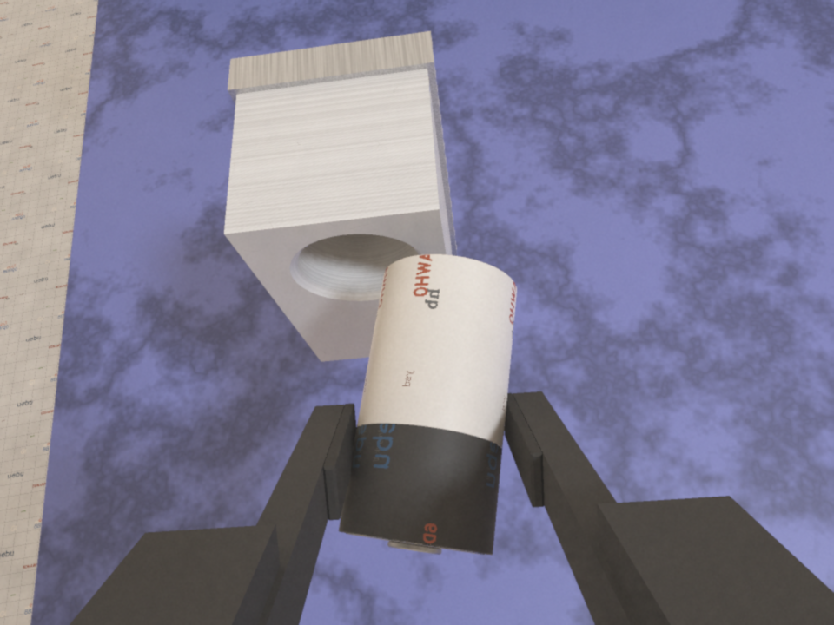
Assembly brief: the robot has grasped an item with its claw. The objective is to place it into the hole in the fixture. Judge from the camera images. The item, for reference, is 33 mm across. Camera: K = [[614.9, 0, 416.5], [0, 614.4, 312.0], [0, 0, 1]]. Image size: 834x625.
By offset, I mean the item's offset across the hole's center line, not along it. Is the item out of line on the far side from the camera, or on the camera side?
On the camera side, 14 mm.
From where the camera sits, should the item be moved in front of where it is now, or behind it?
behind
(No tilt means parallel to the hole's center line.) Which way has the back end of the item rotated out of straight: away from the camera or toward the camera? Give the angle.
Away from the camera, 4°
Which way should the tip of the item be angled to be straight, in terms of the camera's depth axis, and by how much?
Away from the camera, 4°
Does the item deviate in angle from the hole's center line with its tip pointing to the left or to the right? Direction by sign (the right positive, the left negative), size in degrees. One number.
11
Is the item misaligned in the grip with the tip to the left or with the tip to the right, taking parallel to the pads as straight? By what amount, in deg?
11° right
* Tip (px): [449, 284]
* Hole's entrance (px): [359, 270]
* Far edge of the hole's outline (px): [364, 297]
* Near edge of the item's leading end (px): [452, 254]
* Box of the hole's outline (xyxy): [297, 238, 420, 297]
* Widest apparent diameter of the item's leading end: 133 px
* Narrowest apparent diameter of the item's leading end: 54 px
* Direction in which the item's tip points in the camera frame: [0.14, -0.92, 0.36]
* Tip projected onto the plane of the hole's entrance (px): [446, 239]
